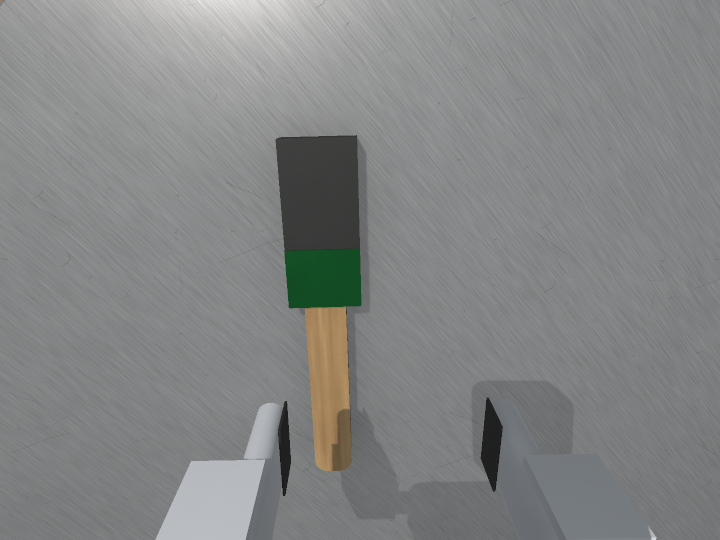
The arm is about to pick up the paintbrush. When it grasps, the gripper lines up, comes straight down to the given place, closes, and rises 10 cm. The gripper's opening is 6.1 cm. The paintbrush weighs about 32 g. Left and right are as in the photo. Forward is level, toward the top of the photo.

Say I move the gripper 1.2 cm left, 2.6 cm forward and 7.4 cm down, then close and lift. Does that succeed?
Yes

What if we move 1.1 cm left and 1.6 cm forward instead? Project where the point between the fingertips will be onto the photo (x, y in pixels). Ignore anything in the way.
(352, 386)

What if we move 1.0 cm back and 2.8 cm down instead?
(380, 404)
